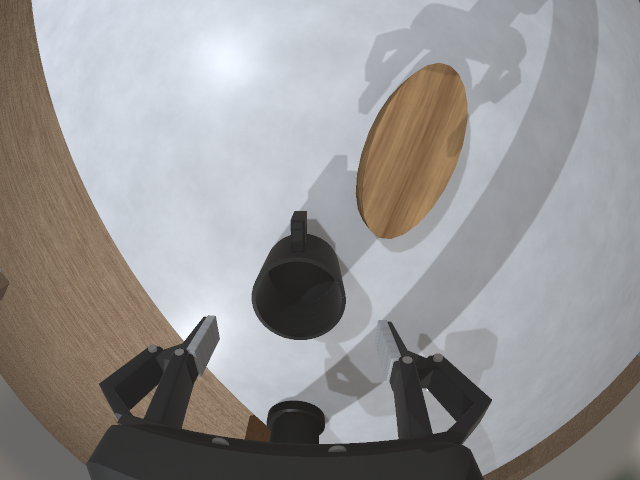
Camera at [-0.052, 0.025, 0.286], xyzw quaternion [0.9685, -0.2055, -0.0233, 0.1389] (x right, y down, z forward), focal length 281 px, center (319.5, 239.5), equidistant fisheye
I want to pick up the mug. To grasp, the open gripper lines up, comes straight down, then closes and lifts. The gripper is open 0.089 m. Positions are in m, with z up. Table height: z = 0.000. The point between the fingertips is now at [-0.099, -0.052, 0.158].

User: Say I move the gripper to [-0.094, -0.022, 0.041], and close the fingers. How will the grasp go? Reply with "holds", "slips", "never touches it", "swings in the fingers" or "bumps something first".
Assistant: holds

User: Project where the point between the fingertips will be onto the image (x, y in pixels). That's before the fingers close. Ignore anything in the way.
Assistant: [296, 228]

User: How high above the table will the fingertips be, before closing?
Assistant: 0.041 m

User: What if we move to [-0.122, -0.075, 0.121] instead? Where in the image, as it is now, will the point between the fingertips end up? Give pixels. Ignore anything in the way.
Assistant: [284, 337]

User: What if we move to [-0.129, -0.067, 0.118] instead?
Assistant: [271, 328]

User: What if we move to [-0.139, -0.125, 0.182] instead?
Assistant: [289, 447]

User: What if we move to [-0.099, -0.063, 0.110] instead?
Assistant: [306, 305]
